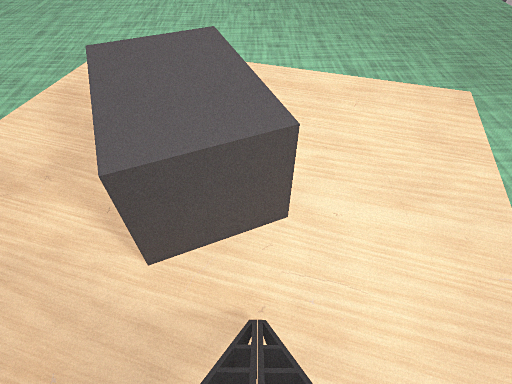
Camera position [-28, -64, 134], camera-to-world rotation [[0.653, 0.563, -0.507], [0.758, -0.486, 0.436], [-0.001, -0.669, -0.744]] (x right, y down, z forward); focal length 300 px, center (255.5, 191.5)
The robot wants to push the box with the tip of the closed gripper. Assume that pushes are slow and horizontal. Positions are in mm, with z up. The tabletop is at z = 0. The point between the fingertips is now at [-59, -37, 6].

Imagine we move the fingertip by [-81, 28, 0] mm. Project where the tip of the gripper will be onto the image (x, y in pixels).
[202, 183]

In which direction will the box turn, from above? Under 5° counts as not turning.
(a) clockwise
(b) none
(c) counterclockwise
b

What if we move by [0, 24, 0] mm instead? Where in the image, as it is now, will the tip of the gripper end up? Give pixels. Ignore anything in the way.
[297, 288]

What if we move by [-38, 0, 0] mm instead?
[204, 262]
